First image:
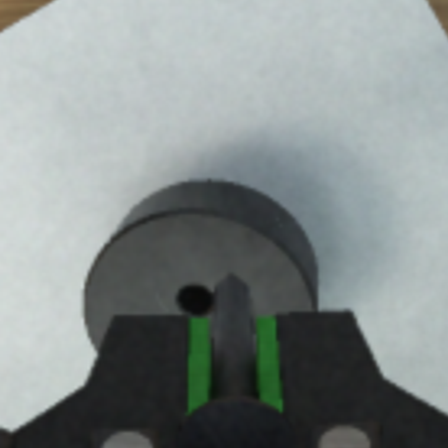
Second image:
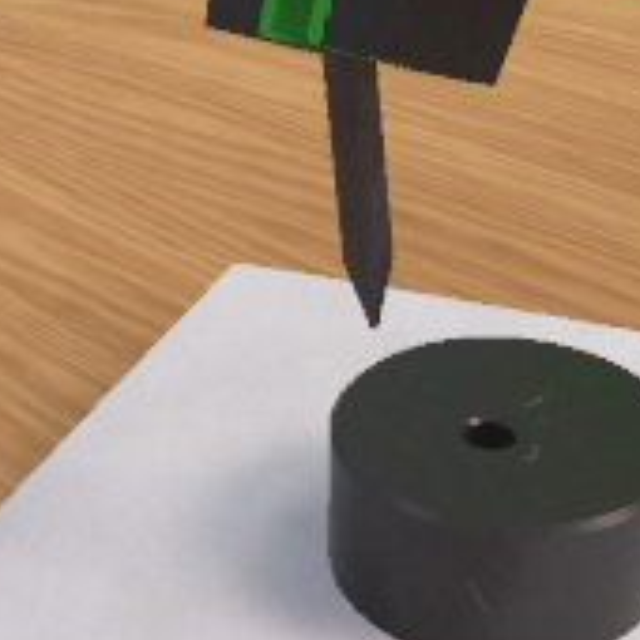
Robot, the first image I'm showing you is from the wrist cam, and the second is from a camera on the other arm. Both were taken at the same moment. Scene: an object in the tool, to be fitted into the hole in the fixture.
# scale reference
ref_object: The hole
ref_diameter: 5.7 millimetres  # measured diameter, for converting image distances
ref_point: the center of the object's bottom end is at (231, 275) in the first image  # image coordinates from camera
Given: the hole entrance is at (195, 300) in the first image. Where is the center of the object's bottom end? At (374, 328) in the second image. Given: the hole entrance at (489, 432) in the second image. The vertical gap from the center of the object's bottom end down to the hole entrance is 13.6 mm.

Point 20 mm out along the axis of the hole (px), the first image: (175, 354)
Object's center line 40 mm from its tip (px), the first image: (234, 404)
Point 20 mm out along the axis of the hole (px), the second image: (502, 269)
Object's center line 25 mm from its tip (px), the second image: (352, 95)
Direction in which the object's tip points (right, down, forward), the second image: [0.10, 0.88, 0.45]
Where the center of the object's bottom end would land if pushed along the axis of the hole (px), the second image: (371, 438)
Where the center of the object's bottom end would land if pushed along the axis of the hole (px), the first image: (239, 244)
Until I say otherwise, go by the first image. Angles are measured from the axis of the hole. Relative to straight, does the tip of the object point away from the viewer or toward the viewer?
away
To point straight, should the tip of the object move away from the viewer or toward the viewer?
toward
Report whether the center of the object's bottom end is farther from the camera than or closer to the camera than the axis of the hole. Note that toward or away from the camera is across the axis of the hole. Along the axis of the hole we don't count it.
Closer
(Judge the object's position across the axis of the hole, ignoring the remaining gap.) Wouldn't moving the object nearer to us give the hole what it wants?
No
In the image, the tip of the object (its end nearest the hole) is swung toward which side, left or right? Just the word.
left
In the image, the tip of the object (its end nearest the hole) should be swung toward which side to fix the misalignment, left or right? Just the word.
right
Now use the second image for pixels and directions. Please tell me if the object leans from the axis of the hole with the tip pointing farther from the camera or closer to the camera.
Closer
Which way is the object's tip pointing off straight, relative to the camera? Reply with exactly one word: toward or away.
toward
